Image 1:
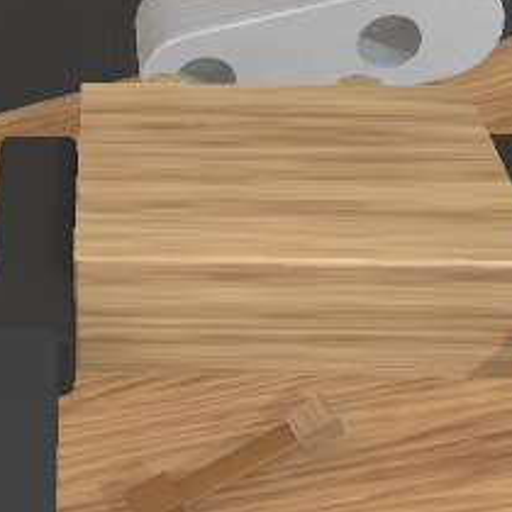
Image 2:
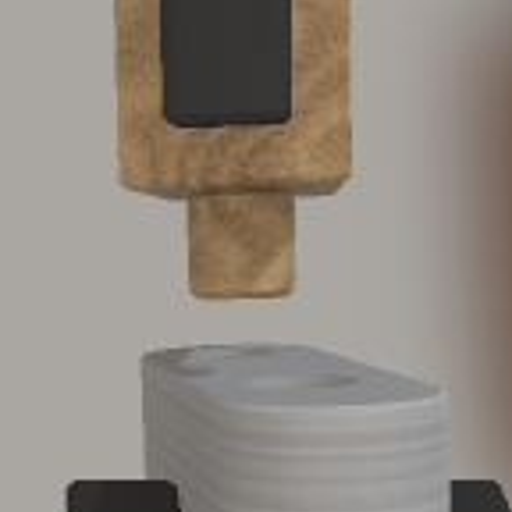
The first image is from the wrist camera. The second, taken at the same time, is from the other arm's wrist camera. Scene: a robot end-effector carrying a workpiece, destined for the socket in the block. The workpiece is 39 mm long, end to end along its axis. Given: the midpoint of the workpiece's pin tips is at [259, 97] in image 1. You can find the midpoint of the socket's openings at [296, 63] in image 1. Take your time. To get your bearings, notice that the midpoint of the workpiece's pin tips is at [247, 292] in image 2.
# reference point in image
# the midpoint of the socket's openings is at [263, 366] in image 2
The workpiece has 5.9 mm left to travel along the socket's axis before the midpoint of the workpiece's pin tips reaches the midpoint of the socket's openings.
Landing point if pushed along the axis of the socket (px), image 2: [249, 359]
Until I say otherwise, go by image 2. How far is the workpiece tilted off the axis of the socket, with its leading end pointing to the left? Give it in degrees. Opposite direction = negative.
1
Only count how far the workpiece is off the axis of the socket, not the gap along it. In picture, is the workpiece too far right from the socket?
No
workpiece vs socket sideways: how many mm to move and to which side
1.2 mm, right
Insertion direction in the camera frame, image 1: [0.00, -0.55, 0.83]
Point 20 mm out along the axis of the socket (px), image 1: [323, 156]
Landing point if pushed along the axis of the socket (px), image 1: [253, 71]
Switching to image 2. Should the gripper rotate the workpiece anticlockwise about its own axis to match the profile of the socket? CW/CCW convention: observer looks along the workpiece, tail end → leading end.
Yes
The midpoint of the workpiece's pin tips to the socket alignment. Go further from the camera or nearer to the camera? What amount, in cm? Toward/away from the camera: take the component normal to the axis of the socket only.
Nearer, 0.57 cm
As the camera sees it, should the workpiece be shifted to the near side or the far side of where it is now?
the near side
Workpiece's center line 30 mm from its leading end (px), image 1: [289, 257]
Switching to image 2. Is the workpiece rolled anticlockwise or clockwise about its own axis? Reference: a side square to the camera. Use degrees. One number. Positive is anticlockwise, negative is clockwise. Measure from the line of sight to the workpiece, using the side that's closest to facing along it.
-2
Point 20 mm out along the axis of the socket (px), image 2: [256, 126]
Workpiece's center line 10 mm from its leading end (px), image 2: [244, 177]
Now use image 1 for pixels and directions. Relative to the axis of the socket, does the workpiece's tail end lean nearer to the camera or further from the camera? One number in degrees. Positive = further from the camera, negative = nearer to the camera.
-1
